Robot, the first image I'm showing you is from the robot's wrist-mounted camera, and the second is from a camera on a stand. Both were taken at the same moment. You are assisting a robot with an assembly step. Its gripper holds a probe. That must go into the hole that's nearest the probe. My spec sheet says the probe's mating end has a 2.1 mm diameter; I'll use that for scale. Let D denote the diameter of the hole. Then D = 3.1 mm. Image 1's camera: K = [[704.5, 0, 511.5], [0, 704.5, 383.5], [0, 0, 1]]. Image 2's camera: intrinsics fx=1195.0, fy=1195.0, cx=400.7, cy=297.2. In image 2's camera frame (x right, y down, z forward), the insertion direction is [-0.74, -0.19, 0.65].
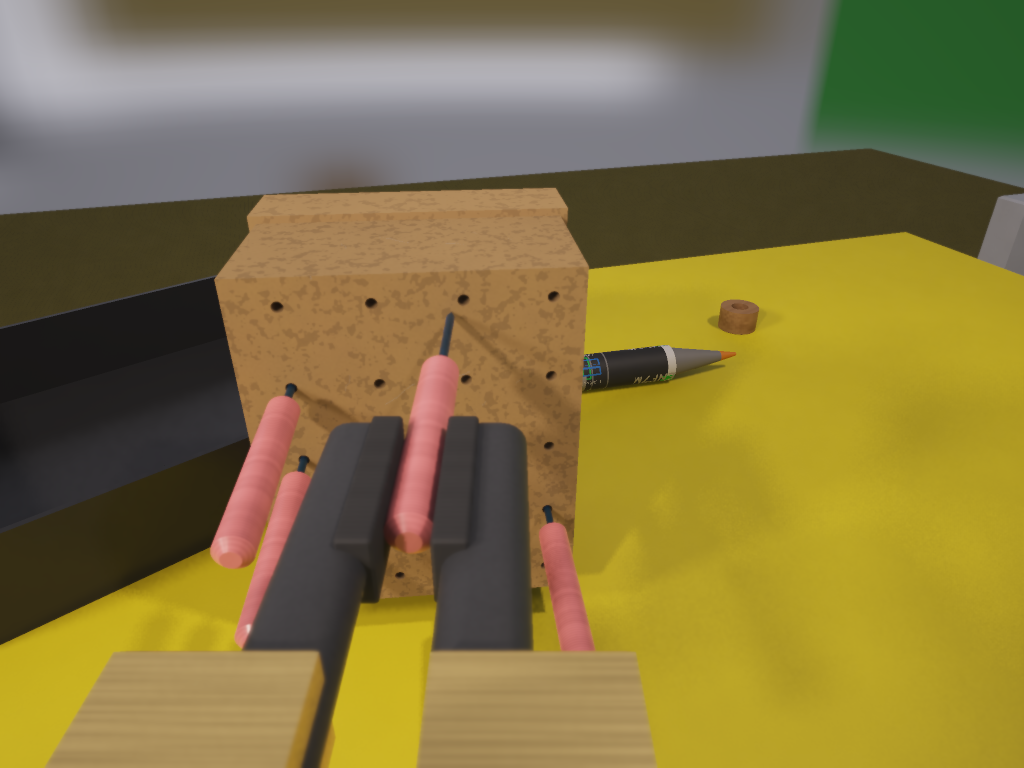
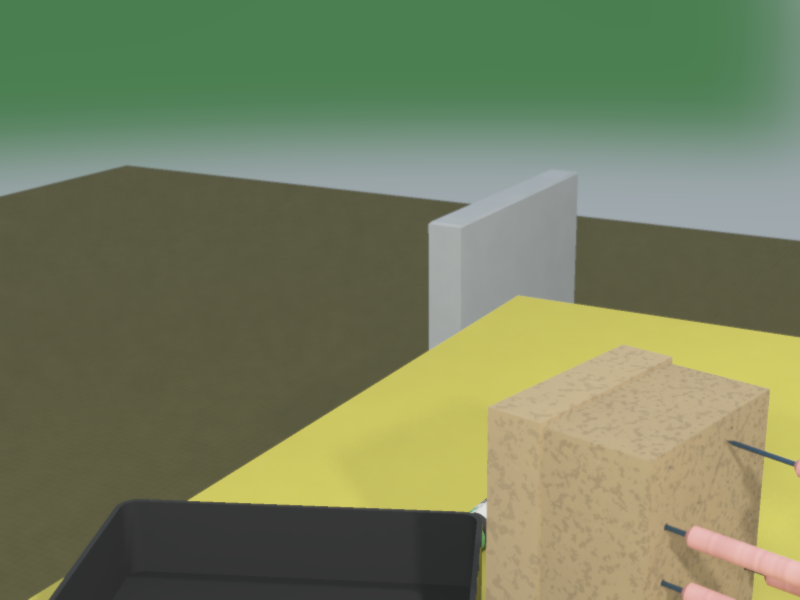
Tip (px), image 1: (451, 312)
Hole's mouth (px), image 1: (463, 300)
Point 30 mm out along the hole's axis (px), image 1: (468, 354)
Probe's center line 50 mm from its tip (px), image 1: (431, 419)
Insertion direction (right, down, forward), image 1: [-0.10, -0.49, 0.87]
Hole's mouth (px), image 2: (731, 430)
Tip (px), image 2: (726, 440)
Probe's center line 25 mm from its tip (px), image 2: (786, 461)
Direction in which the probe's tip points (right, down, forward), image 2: [-0.67, -0.21, 0.71]
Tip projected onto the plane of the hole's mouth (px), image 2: (726, 440)
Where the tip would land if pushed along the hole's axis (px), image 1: (451, 312)
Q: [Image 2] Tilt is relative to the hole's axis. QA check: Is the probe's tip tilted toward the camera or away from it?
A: The tip is tilted 5.0° away from the camera.
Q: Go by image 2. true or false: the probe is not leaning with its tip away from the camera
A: false
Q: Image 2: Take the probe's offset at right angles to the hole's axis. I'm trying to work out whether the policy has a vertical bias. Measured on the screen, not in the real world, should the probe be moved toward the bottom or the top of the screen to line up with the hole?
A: Top
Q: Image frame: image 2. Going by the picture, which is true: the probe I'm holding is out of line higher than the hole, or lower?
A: lower
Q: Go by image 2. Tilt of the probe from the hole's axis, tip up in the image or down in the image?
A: Up
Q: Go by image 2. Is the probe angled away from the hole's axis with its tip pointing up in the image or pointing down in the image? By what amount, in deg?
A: Up, 2.4 degrees
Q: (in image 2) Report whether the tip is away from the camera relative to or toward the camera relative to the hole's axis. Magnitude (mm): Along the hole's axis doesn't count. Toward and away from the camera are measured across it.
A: Toward, 1.5 mm
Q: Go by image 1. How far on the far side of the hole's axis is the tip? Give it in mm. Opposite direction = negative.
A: +3.0
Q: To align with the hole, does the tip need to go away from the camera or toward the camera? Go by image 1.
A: Toward
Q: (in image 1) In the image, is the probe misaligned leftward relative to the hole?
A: Yes
